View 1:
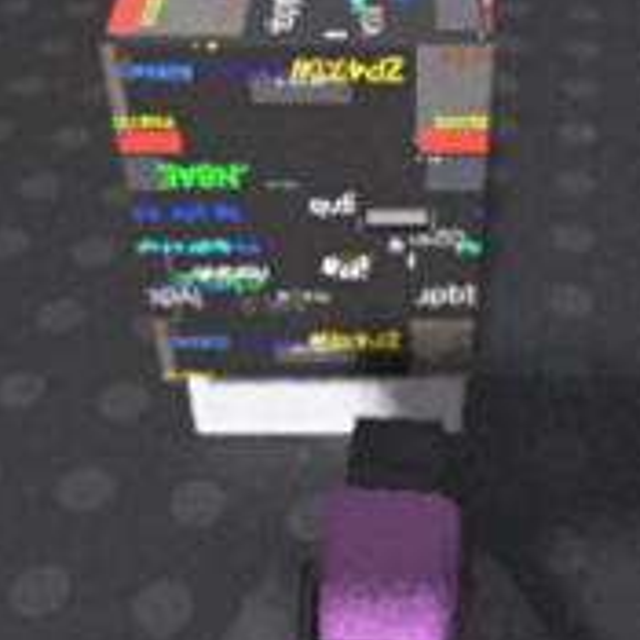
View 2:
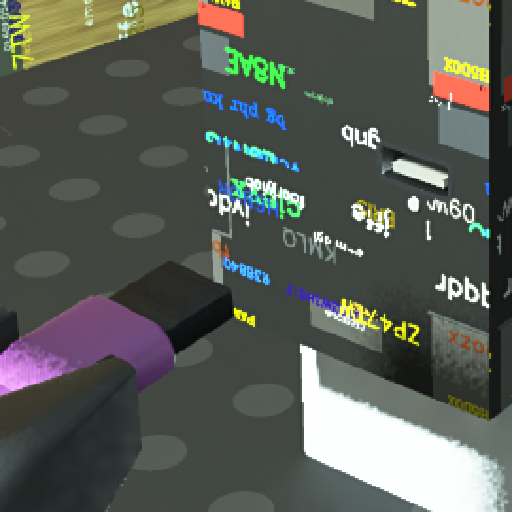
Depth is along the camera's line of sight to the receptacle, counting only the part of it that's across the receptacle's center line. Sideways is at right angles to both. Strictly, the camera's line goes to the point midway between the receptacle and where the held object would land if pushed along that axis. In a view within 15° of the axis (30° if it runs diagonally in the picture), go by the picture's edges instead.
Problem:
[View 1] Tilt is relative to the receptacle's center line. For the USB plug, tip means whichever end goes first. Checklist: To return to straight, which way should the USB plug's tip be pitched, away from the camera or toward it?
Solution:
The tip should be pitched 6.3° away from the camera.
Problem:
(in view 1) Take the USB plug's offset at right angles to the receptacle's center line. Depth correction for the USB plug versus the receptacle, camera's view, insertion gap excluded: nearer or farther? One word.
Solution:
farther
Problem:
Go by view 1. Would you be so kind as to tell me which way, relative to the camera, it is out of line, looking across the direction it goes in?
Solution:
Toward the camera
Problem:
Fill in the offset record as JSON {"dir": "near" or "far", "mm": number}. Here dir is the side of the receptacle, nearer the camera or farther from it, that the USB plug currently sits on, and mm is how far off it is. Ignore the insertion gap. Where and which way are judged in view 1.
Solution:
{"dir": "near", "mm": 1}
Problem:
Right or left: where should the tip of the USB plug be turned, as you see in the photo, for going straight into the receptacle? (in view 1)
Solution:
left
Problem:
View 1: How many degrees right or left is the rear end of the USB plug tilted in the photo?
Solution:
4.4° left.
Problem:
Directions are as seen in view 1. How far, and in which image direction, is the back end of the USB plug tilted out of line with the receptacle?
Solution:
4.4° to the left
